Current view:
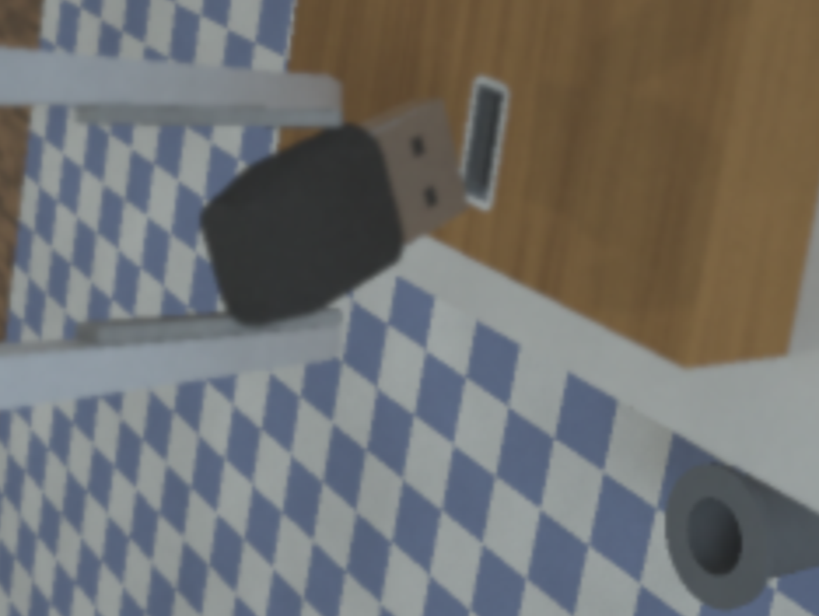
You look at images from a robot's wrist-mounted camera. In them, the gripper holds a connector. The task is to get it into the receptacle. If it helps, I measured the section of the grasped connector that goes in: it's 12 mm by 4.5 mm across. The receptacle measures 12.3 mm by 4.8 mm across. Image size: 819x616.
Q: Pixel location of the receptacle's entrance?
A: [483, 142]
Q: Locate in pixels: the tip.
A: [440, 154]
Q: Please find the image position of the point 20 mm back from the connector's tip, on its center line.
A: [312, 223]
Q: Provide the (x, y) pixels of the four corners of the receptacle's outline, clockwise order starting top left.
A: [478, 82], [504, 92], [487, 203], [462, 191]
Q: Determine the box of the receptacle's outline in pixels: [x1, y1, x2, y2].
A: [462, 82, 504, 203]
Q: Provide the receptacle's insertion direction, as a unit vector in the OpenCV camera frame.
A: [0.75, 0.00, 0.67]
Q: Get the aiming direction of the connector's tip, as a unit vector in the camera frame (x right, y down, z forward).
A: [0.49, -0.32, 0.81]
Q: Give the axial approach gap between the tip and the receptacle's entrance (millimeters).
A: 9.1
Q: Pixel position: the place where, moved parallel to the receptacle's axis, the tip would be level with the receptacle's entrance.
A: [511, 154]
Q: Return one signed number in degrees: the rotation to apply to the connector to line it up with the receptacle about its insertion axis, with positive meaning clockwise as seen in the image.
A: 14.6
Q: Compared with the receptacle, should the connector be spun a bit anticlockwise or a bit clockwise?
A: clockwise
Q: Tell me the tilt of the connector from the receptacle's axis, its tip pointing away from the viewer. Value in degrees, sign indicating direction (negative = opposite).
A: 16.9
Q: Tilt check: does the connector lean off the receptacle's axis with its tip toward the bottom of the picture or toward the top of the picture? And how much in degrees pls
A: 18.5 degrees up
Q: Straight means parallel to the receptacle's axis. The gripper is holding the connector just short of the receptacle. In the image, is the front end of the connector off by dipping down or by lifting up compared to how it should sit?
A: up
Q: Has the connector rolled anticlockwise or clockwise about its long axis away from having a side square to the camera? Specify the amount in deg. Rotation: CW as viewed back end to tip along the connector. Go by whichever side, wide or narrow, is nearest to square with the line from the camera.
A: 19.3 degrees clockwise
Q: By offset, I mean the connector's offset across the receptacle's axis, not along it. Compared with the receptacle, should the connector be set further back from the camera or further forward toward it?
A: Further back
